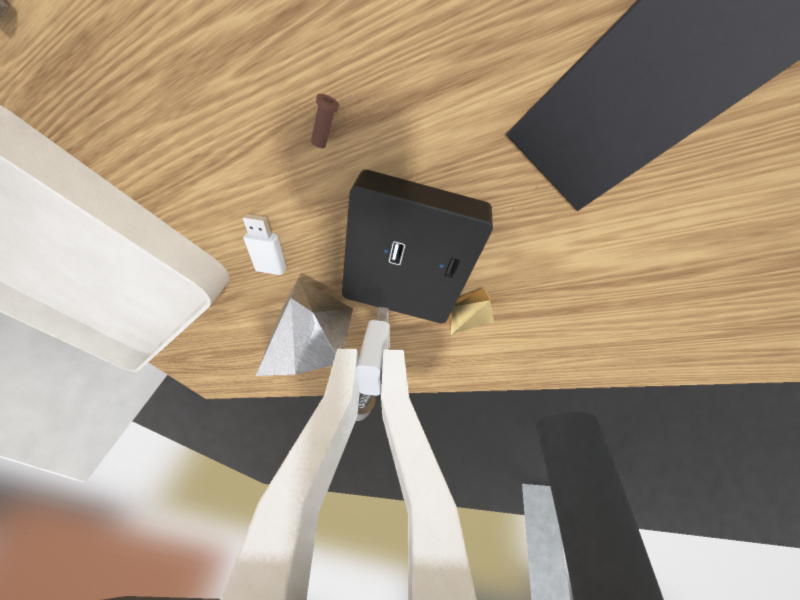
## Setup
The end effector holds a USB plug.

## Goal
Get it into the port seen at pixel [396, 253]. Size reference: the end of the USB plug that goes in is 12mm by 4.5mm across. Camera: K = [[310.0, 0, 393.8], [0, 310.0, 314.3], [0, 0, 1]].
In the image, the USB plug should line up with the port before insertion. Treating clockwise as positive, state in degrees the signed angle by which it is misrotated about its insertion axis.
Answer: -10°
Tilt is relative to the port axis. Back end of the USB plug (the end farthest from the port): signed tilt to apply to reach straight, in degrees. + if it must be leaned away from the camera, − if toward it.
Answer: 6°
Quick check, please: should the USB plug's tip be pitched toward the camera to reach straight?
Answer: Yes
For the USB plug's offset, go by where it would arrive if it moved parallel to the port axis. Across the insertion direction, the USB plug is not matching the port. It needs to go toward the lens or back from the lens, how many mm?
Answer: Toward the lens, 14.1 mm.
